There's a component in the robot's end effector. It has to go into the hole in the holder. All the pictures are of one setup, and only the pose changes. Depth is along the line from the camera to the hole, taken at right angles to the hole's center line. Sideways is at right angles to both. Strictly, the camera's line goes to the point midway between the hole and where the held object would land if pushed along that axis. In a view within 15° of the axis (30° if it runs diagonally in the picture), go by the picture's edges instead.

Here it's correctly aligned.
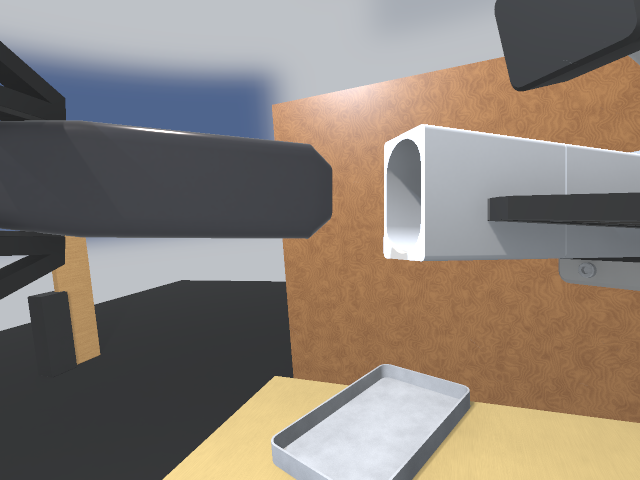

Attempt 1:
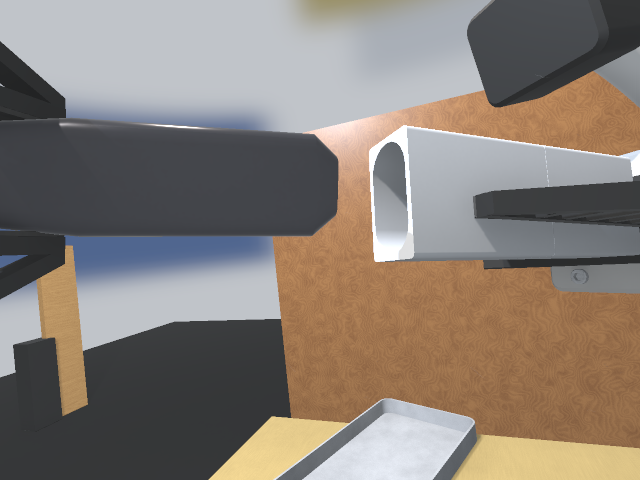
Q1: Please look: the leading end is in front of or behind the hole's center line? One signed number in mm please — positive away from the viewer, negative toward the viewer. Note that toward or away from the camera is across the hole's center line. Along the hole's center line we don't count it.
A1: -5.7
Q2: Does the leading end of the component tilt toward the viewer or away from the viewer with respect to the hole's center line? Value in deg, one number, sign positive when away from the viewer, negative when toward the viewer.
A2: -7
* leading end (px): (334,186)
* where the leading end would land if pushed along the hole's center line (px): (406,191)
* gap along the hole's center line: 14.4 mm

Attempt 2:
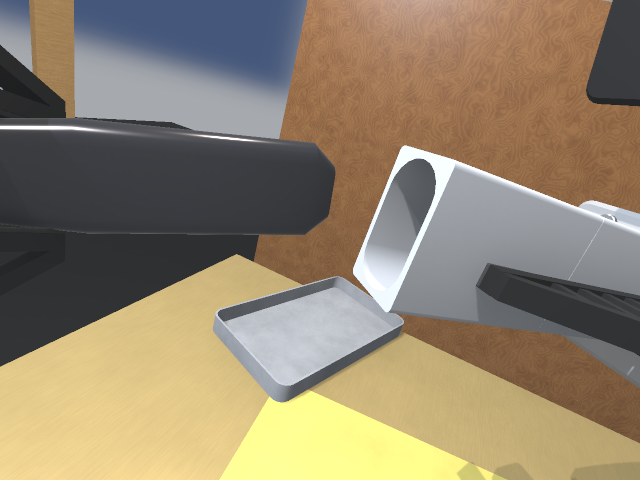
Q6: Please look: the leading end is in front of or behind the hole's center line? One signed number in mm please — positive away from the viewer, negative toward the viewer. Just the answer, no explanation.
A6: 11.6
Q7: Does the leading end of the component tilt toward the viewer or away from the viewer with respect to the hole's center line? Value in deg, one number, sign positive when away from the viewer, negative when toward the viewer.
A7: -2
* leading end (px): (328,191)
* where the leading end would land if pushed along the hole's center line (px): (365,202)
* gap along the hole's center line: 8.0 mm

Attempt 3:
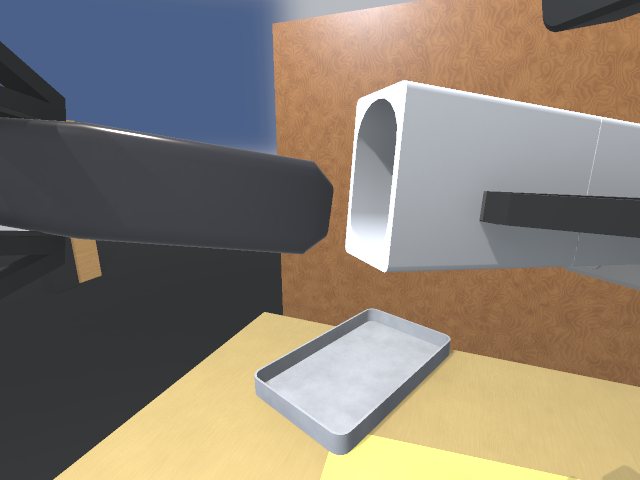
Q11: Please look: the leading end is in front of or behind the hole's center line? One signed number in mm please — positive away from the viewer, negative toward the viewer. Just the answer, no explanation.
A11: 13.7
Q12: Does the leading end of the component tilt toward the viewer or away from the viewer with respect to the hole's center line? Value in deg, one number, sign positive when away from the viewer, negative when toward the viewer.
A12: 0
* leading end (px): (327,210)
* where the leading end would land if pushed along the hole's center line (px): (334,211)
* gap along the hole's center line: 1.4 mm

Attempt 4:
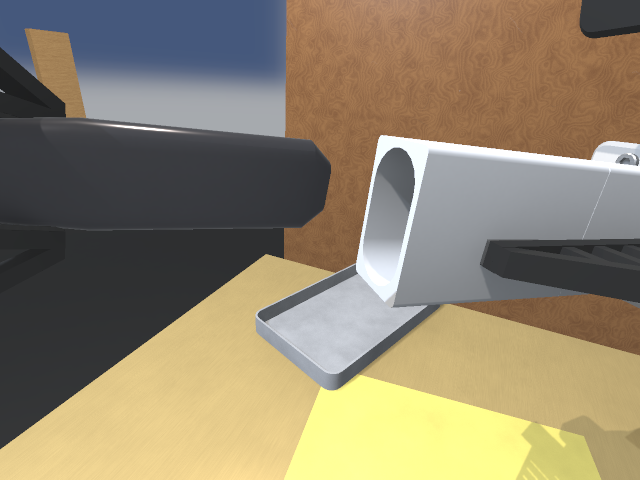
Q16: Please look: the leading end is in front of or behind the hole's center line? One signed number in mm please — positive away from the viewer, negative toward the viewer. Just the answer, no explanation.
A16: 14.2
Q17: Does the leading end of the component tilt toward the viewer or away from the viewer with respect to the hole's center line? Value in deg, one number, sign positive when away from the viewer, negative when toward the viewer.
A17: 4
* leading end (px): (323,186)
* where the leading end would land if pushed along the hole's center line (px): (350,188)
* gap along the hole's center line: 5.6 mm

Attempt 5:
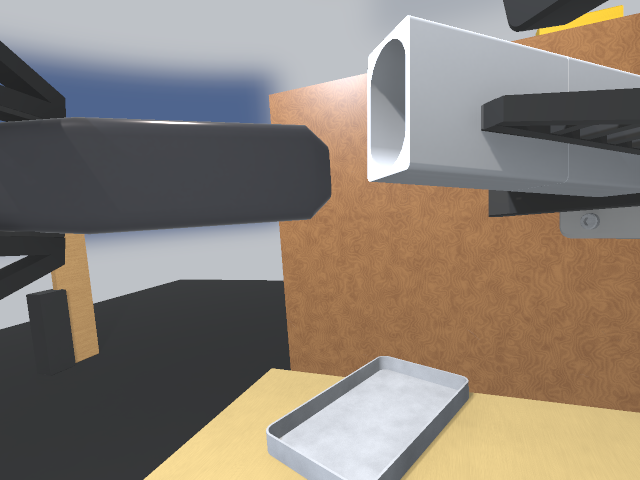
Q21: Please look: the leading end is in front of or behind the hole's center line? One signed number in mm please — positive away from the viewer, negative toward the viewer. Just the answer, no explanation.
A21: 2.2
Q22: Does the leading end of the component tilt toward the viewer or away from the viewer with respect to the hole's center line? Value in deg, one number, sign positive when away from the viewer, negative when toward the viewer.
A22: 3
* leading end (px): (326,172)
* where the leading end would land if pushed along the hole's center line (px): (370,175)
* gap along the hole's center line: 9.2 mm

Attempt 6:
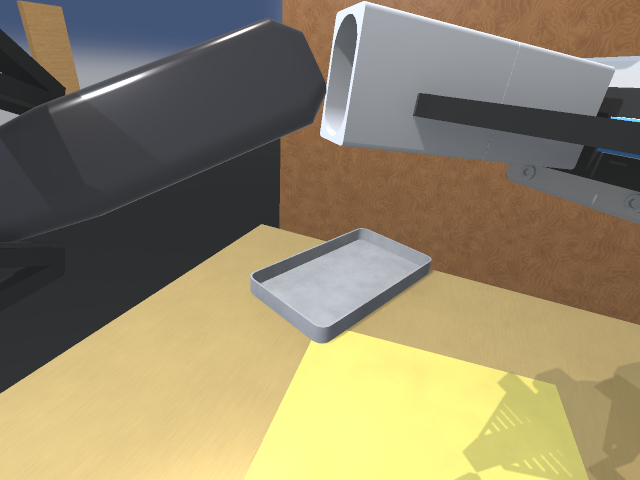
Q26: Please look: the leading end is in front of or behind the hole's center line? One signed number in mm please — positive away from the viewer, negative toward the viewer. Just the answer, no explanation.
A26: -14.6
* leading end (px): (312,63)
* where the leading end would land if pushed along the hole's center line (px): (371,74)
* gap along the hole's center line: 10.5 mm

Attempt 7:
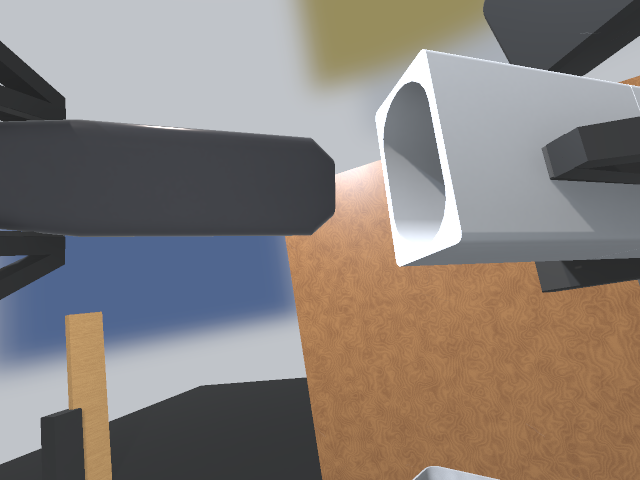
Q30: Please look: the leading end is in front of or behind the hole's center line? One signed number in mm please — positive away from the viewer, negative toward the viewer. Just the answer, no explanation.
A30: 17.6
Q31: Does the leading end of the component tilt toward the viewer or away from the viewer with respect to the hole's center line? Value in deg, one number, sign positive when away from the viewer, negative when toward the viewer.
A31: 0
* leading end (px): (331,187)
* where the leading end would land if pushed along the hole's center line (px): (356,188)
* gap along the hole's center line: 4.7 mm
